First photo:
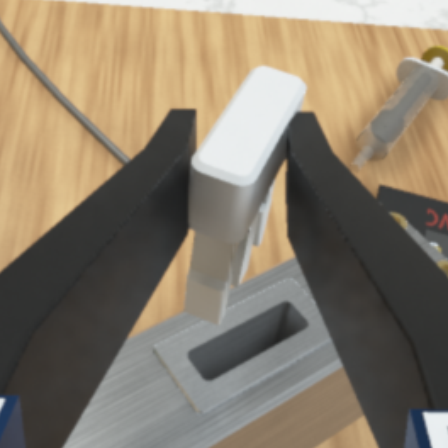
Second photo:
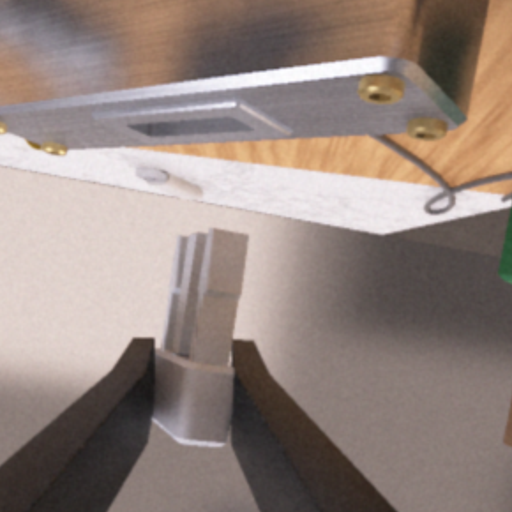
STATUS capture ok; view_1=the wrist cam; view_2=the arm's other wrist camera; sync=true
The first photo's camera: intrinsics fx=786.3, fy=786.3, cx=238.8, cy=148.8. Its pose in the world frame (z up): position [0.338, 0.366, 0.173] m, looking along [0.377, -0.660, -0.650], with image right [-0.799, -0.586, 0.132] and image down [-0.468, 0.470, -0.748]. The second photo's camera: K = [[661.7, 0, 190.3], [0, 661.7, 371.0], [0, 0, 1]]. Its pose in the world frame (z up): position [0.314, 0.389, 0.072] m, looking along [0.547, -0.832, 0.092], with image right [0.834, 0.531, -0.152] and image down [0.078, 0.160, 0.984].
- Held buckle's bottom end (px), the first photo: [224, 273]
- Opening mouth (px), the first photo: [249, 339]
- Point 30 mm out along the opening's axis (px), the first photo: [272, 242]
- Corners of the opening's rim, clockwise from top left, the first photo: [184, 353], [288, 299], [311, 325], [206, 383]
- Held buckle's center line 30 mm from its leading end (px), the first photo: [246, 157]
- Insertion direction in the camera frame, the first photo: [-0.13, 0.75, 0.65]
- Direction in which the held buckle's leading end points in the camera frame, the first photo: [-0.13, 0.75, 0.65]
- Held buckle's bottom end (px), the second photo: [210, 235]
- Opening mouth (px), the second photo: [187, 127]
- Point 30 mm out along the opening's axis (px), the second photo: [164, 283]
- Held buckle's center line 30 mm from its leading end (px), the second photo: [187, 386]
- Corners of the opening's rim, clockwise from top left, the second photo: [122, 125], [231, 116], [257, 130], [150, 137]
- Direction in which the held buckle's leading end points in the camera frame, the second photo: [0.15, -0.98, -0.09]
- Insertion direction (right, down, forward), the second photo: [0.15, -0.98, -0.09]
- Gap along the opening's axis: 19.4 mm
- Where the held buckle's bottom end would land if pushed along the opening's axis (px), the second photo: [226, 134]
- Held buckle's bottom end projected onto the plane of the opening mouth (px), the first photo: [213, 333]
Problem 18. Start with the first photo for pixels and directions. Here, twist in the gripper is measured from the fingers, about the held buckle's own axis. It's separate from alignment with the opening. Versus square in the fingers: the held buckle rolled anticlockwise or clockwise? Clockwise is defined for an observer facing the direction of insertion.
Clockwise
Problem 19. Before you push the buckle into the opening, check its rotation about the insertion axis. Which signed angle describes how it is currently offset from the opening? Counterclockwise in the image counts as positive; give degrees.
+33.3°
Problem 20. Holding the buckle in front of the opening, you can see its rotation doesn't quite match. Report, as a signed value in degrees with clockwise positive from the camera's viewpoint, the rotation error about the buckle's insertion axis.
-33.3 degrees
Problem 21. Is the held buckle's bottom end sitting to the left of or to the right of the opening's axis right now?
Left
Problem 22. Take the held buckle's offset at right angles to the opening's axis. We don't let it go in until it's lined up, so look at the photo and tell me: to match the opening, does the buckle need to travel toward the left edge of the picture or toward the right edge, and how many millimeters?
Toward the right edge, 7.6 mm
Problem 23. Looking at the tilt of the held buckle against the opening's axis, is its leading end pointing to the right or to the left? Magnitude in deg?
0.0 degrees
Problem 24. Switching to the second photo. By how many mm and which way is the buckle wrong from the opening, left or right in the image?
7.6 mm right
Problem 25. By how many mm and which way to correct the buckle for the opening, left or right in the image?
7.6 mm left
